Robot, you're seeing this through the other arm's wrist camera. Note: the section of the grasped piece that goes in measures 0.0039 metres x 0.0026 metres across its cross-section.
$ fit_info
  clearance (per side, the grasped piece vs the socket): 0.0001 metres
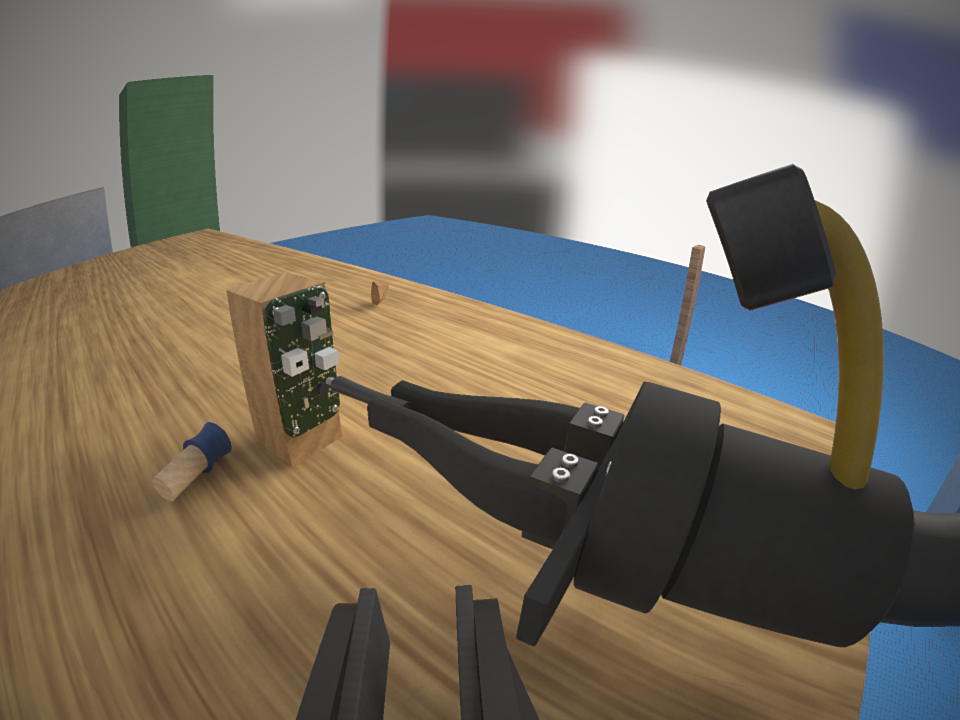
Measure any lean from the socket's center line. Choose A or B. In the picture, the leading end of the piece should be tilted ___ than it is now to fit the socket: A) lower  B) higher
B
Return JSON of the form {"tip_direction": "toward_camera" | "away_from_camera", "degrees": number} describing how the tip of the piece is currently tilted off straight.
{"tip_direction": "toward_camera", "degrees": 3}
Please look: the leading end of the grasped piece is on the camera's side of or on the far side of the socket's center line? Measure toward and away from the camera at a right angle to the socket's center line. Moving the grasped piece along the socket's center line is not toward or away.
far side
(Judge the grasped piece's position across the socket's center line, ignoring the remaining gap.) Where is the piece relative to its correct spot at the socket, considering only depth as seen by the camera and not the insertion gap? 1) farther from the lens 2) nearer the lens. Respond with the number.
1
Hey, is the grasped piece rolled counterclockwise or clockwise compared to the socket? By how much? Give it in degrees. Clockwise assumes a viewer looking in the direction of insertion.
Hard to tell from this view: probably between 50 degrees clockwise and 11 degrees clockwise. I'd look again from closer, or from another side.
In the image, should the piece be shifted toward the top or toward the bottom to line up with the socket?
Toward the top
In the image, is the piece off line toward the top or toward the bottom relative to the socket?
Toward the bottom
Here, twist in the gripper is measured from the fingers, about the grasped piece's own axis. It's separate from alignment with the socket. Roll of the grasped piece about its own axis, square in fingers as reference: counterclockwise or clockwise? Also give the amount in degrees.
Hard to tell from this view: somewhere between 47 degrees clockwise and 8 degrees clockwise. I'd look again from closer, or from another side.
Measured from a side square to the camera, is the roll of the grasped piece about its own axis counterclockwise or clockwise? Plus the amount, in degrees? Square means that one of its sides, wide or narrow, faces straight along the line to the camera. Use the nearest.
Unclear from this view: somewhere between 2 degrees clockwise and 37 degrees counterclockwise. I'd look again from closer, or from another side.
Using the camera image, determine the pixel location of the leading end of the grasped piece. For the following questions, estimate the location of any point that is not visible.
(328, 380)
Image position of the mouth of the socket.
(299, 364)
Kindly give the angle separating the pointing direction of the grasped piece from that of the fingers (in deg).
0 degrees
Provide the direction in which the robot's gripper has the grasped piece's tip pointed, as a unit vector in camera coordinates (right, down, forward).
[-0.87, -0.26, 0.43]
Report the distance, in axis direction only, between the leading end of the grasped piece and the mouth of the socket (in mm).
16.6 mm
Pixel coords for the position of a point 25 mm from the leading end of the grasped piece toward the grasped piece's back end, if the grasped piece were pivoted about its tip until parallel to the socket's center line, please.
(364, 396)
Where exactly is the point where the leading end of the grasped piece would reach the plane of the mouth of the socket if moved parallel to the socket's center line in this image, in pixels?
(308, 370)
